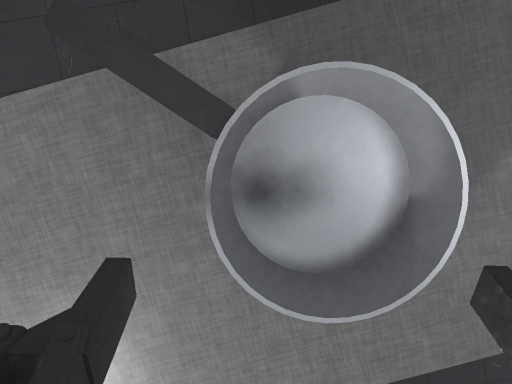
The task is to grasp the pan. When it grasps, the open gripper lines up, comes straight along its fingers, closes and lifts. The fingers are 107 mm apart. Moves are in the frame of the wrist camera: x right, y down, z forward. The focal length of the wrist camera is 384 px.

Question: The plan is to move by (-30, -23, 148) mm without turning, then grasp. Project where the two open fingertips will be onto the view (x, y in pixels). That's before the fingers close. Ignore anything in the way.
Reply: (158, 196) and (312, 200)

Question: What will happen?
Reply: It swings in the fingers, since they grip too far from its center of mass.
